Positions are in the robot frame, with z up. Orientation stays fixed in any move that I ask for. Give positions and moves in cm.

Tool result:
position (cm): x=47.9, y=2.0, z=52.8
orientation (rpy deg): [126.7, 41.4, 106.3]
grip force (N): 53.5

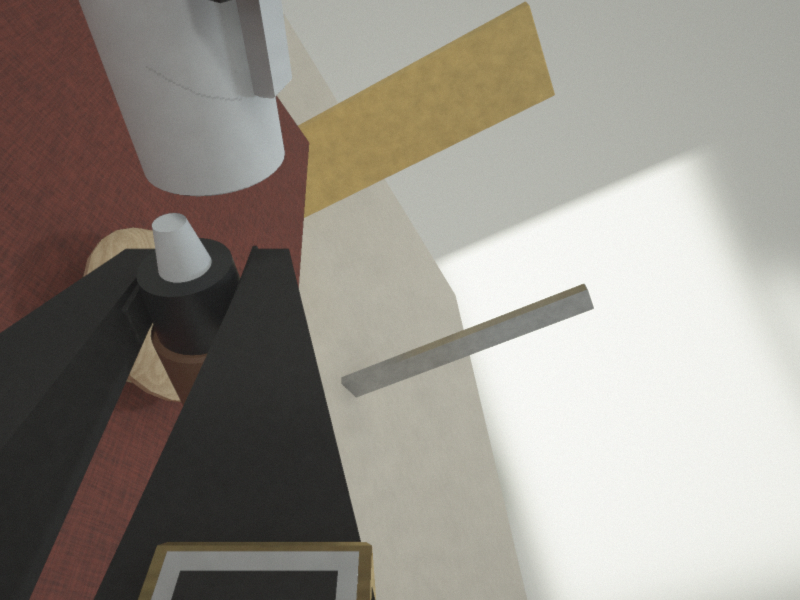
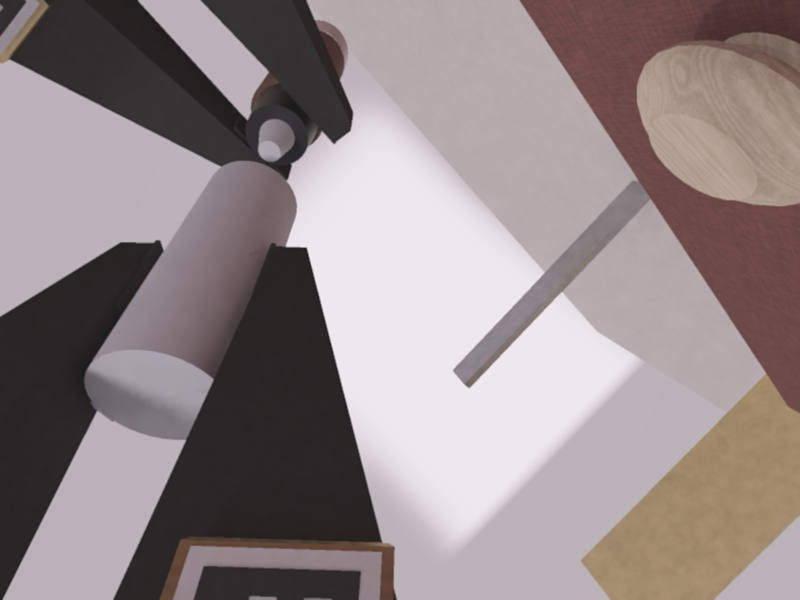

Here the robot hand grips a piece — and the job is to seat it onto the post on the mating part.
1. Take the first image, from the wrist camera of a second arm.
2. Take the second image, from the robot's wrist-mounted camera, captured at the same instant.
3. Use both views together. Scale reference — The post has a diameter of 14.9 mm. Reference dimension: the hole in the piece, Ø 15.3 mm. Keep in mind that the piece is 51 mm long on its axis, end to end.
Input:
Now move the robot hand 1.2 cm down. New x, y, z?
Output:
x=47.9, y=2.0, z=51.6
